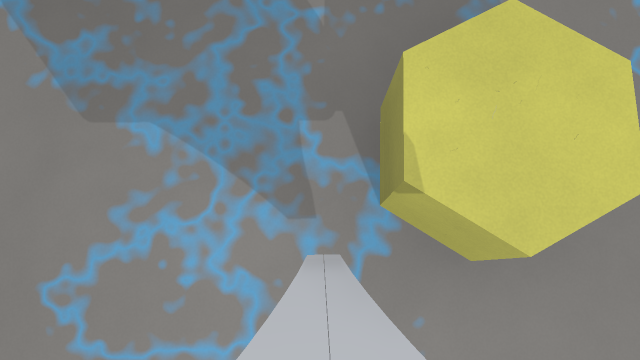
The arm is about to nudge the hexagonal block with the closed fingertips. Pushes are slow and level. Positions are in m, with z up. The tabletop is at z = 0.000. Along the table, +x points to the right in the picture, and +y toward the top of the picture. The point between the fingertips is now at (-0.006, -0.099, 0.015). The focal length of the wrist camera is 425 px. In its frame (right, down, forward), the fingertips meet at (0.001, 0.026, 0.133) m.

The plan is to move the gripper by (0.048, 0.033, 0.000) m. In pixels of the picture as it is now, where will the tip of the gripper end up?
(467, 159)

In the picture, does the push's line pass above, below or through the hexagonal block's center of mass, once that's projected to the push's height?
Through it

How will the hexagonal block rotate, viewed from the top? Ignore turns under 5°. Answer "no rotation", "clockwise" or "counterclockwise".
no rotation

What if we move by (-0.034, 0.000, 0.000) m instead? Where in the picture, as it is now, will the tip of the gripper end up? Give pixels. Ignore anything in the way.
(215, 261)
